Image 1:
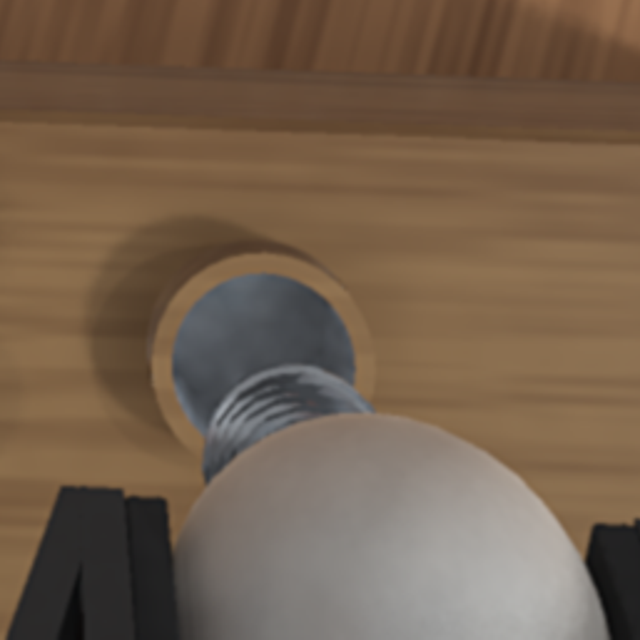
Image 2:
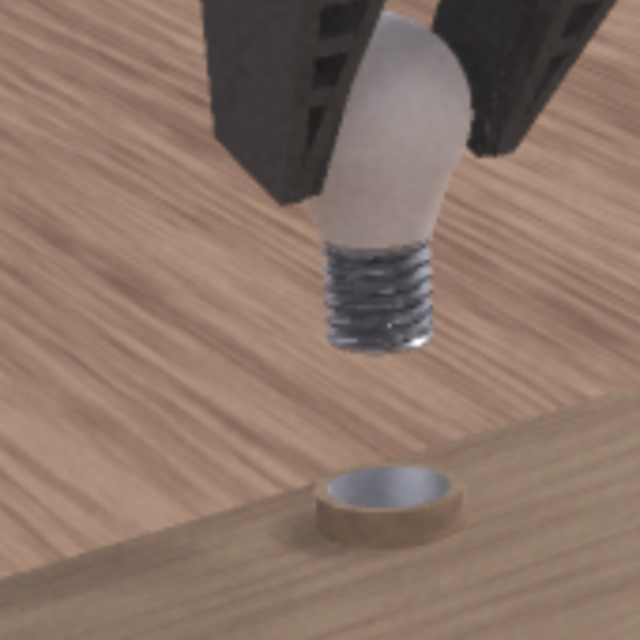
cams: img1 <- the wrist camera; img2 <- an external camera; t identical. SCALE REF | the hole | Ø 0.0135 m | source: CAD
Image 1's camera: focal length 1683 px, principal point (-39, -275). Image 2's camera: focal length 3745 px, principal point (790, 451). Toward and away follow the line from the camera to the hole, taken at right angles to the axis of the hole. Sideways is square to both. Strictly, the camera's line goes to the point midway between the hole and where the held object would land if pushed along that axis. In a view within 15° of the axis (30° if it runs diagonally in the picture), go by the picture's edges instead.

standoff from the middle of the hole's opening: 17 mm
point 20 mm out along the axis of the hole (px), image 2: (382, 312)
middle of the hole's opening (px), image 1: (263, 366)
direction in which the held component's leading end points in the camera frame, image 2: [0.00, 0.94, 0.33]
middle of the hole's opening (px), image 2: (389, 487)
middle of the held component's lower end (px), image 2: (380, 339)

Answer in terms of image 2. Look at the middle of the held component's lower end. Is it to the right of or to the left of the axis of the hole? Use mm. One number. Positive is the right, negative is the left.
0
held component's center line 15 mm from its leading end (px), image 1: (338, 558)
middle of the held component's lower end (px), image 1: (293, 455)
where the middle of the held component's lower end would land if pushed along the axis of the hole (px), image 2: (386, 488)
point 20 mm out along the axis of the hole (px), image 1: (311, 469)
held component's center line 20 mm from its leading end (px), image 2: (372, 160)
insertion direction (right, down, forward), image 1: [0.03, 0.06, 1.00]
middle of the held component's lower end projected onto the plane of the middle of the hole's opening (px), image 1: (254, 369)

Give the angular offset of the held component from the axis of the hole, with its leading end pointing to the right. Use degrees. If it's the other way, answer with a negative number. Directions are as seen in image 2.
0

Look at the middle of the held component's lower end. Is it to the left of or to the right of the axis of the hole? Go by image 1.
left

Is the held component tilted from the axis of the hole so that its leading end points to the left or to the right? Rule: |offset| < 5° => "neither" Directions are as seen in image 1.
neither
